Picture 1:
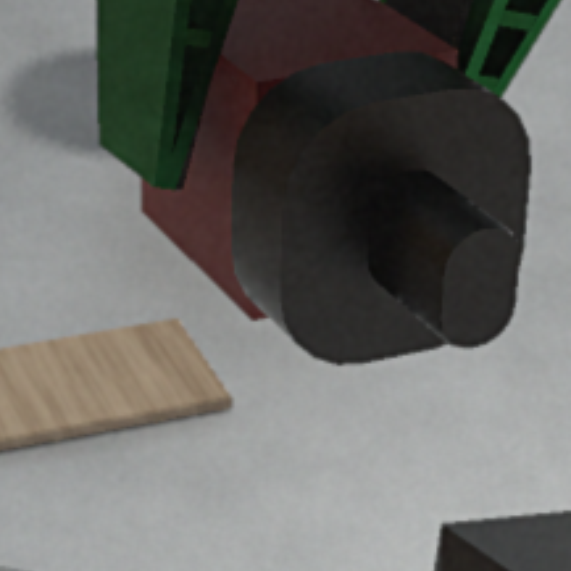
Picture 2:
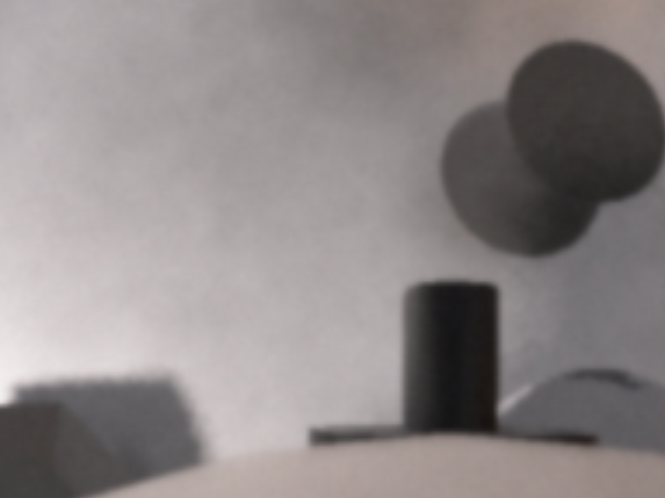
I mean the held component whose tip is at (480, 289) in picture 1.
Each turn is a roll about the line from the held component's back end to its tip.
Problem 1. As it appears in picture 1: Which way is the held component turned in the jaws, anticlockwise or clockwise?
Anticlockwise
